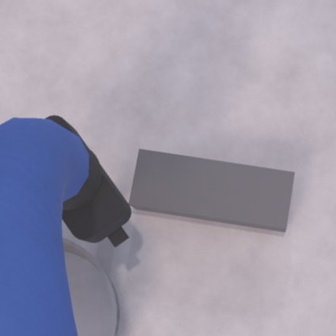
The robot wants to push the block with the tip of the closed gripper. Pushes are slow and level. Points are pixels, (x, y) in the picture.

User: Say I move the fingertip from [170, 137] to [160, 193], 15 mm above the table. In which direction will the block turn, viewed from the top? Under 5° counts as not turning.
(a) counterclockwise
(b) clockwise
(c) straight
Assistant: a
